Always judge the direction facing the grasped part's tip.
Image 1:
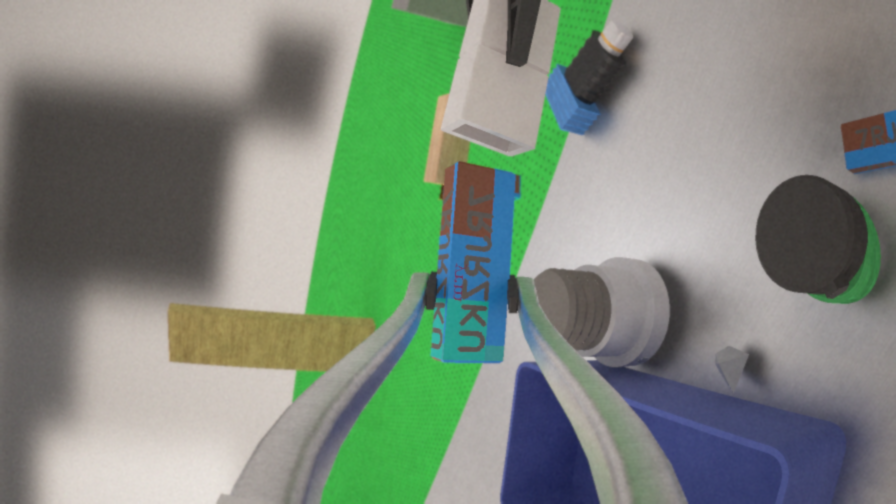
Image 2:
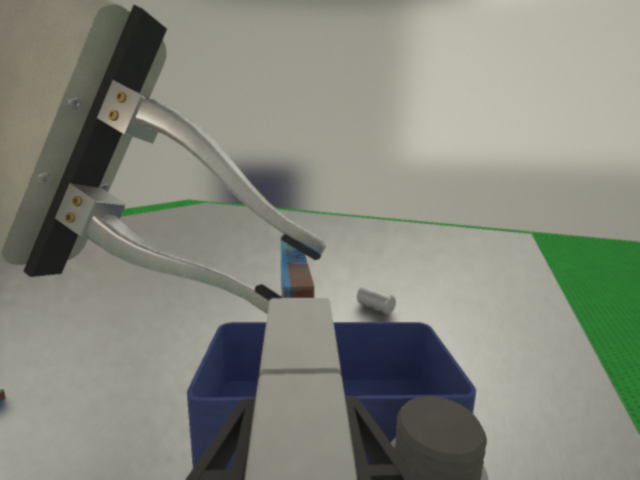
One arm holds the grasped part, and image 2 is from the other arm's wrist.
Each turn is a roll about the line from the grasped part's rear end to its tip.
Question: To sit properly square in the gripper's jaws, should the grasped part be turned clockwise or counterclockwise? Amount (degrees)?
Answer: 27 degrees clockwise
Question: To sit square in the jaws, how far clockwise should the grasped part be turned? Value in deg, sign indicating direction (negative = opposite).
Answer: 27
